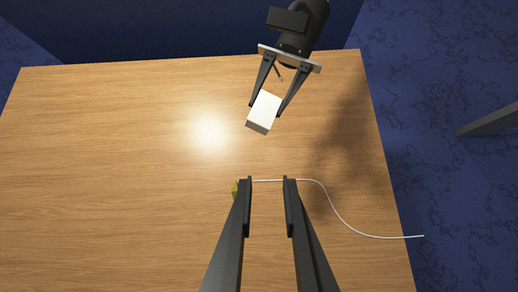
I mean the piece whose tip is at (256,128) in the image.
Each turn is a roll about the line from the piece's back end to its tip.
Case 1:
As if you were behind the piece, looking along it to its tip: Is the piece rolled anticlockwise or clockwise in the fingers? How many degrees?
Anticlockwise, 14 deg
